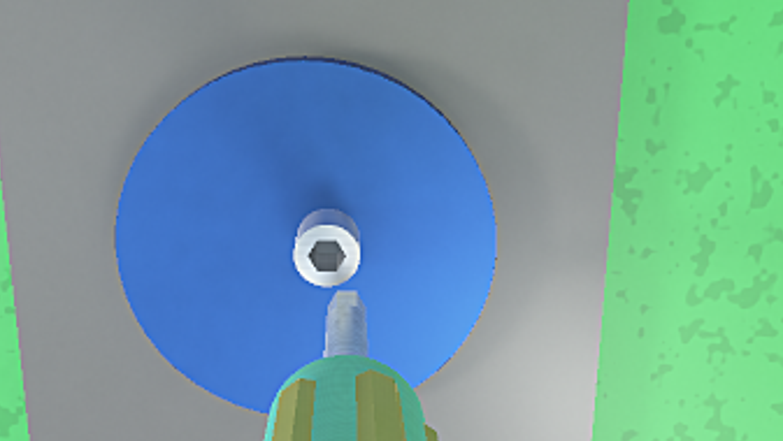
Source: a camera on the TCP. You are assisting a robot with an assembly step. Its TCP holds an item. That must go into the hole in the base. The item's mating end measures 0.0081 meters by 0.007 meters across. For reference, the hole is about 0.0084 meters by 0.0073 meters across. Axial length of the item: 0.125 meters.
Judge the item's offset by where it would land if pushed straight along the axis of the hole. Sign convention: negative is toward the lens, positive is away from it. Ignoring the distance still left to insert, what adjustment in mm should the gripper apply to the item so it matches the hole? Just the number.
-9.6
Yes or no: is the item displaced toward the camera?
No
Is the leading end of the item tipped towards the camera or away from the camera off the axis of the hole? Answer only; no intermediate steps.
away
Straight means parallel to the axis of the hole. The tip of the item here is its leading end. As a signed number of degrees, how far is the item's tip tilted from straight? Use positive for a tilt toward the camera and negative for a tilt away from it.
-5.8°
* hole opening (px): (326, 256)
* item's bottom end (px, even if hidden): (346, 306)
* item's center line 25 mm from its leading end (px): (346, 353)
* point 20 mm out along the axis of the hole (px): (323, 295)
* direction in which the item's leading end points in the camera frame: [0.00, -0.15, 0.99]
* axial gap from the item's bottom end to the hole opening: 4.2 mm
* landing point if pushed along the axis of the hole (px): (346, 297)
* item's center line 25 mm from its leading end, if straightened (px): (345, 366)
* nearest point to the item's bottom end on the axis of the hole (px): (326, 263)
